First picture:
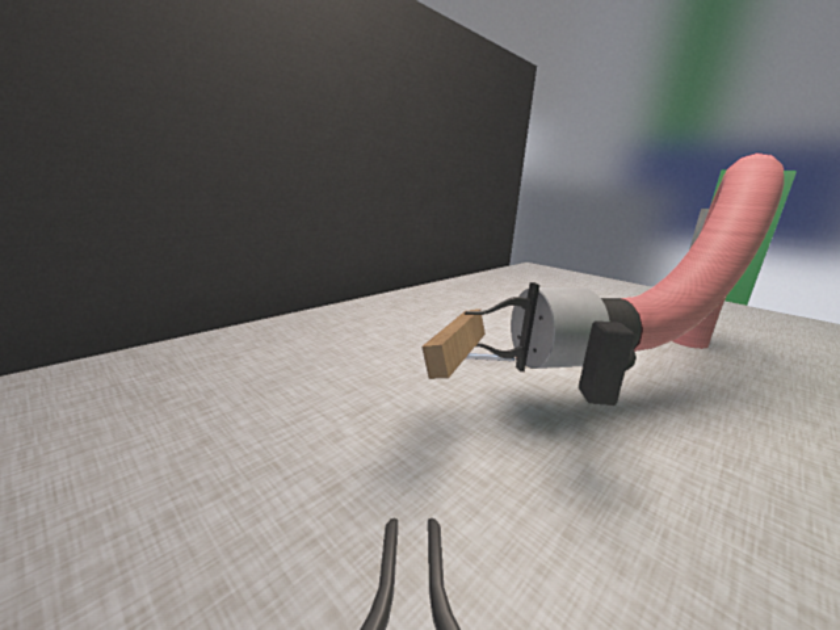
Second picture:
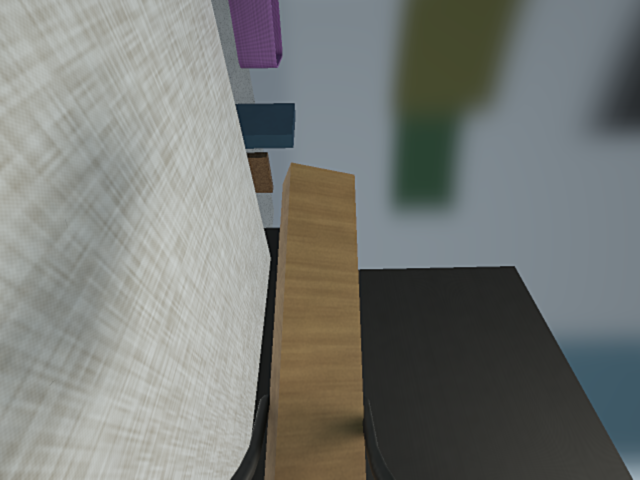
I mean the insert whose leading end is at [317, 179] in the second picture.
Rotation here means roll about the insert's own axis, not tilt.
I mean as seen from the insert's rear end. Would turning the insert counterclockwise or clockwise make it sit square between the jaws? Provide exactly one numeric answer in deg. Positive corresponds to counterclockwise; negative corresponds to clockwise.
18
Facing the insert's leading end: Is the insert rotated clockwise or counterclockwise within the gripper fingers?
counterclockwise
